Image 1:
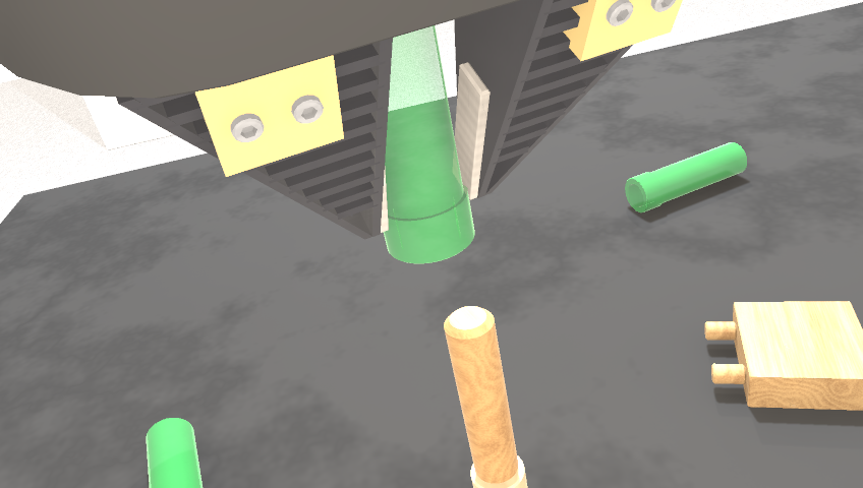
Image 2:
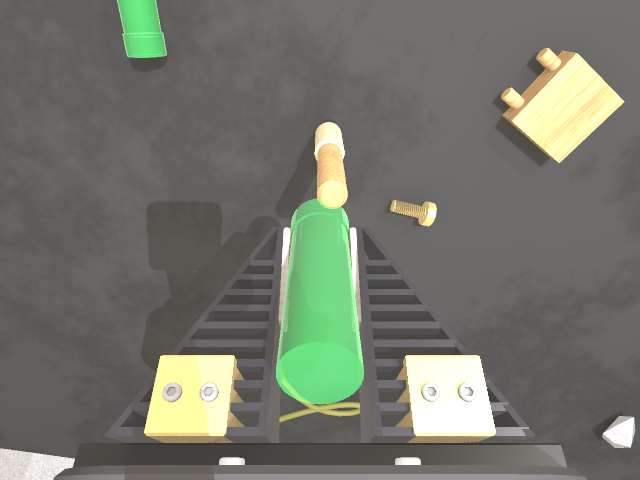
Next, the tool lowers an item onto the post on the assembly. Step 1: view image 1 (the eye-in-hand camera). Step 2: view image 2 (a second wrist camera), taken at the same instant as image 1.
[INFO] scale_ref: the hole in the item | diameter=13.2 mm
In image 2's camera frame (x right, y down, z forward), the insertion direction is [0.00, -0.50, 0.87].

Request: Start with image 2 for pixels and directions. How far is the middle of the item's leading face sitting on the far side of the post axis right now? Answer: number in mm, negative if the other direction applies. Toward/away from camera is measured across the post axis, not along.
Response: 0

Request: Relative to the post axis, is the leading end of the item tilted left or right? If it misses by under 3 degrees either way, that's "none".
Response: none

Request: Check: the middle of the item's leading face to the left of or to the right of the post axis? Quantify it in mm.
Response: left, 5 mm

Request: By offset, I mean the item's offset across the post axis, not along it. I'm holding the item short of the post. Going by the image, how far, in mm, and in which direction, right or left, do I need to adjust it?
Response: 5 mm, right
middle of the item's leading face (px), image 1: (430,239)
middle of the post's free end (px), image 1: (467,317)
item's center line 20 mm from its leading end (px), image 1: (413,156)
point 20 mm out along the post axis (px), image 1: (454,247)
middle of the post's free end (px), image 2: (332,196)
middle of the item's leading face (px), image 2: (319,224)
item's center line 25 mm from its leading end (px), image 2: (319,264)
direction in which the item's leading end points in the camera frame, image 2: [0.00, -0.50, 0.87]
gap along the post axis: 24 mm
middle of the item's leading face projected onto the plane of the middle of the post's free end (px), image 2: (319,196)
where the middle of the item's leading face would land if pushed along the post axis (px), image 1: (449,324)
